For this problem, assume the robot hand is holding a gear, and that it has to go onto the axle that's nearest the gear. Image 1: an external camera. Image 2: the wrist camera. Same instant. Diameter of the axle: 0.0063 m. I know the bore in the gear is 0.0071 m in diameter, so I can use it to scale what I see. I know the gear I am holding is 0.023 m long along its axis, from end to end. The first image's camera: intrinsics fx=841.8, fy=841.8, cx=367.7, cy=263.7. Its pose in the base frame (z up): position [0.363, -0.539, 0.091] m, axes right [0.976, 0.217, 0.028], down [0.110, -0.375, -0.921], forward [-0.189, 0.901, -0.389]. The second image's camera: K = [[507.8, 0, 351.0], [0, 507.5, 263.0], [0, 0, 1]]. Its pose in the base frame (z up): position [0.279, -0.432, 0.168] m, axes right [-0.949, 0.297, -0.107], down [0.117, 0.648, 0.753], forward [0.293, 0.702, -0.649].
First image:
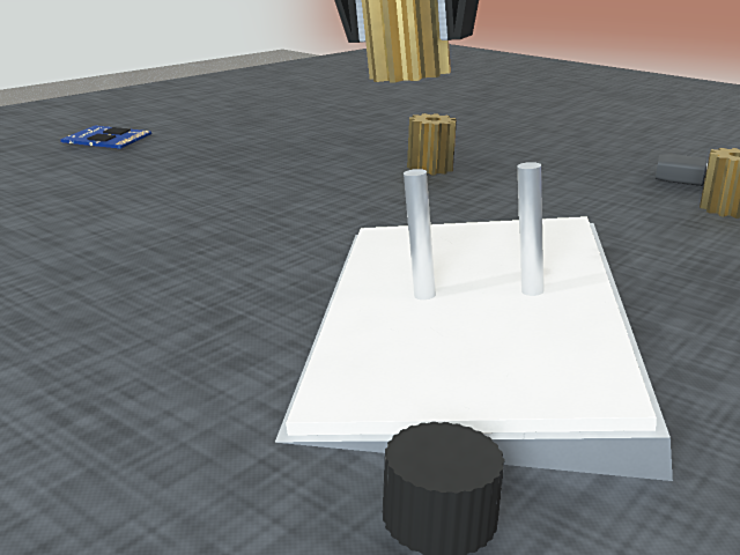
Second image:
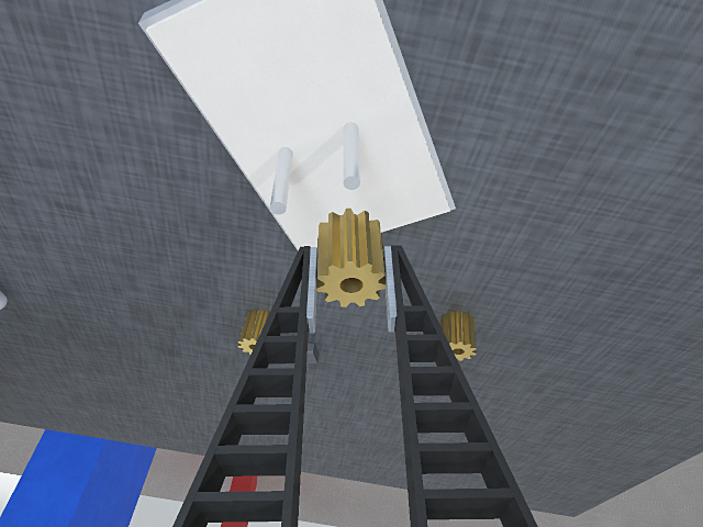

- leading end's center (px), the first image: (410, 74)
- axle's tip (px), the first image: (415, 172)
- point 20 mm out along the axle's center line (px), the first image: (409, 99)
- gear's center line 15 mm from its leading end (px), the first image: (405, 15)
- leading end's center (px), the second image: (349, 232)
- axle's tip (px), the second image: (351, 183)
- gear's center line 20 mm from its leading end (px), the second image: (351, 277)
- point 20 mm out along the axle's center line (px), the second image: (352, 219)
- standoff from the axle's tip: 26 mm
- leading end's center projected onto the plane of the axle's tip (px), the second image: (349, 183)
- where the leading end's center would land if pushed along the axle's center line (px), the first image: (418, 172)
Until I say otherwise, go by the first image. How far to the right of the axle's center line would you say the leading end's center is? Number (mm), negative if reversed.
1
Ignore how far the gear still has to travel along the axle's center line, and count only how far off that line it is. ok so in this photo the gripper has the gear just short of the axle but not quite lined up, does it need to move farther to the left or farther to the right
farther to the left
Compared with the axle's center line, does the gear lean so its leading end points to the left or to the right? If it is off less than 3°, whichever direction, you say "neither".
neither
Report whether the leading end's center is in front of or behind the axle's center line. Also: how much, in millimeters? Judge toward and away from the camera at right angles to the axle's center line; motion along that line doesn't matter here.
0 mm
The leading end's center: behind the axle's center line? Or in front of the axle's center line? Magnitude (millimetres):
0 mm
